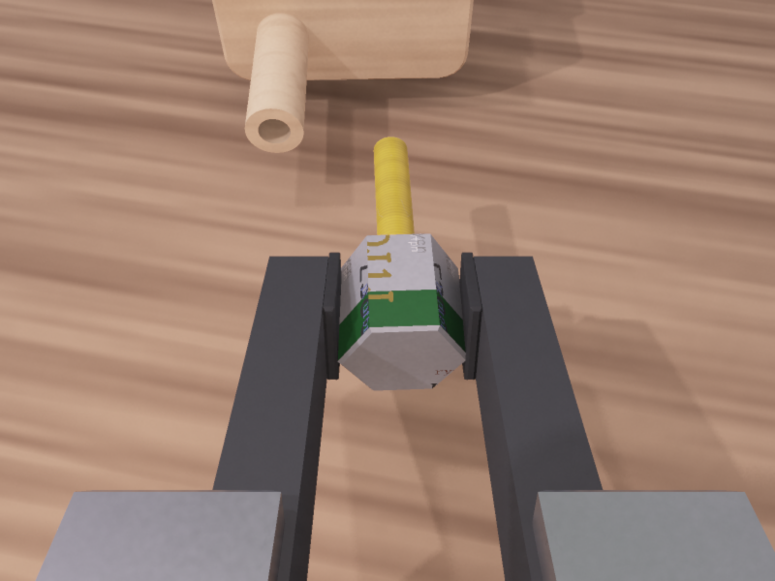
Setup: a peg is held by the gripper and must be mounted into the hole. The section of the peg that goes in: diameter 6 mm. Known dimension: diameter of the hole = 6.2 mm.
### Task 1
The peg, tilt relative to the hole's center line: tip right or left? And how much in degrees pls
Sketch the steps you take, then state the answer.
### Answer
Tip at (390, 149)
30 mm back along its center line: (398, 281)
If it were straight, that would be at (396, 287)
The difference has a component of 1.5 px right
At about 6.57 px/mm, that's 1.5 / 6.57 = 0.2 mm
Its rear end leans asin(0.2 / 30) = 0° that way
Answer: 0°
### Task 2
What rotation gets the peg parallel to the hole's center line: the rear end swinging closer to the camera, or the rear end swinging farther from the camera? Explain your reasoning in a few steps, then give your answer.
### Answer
If it were straight, the peg would be seen about 44° from end-on
It's seen about 41° from end-on
Its rear end leans 44 - 41 = 3° closer to the camera, so its tip points farther from the camera
Answer: Farther
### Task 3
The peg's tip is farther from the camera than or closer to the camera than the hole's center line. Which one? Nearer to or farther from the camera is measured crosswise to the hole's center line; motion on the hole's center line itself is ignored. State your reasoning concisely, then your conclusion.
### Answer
Tip at (390, 149), hole at (274, 131)
Gap along the axis ≈ 11.7 mm
Pushed straight in, it lands at (388, 104)
Its miss has a component of 31.9 px closer to the camera
Scale that way ≈ 4.09 px/mm
Offset = 31.9 / 4.09 = 7.8 mm
Answer: Closer
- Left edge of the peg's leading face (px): (373, 148)
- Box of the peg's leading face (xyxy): [373, 135, 407, 161]
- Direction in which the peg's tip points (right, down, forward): [-0.04, -0.79, 0.62]
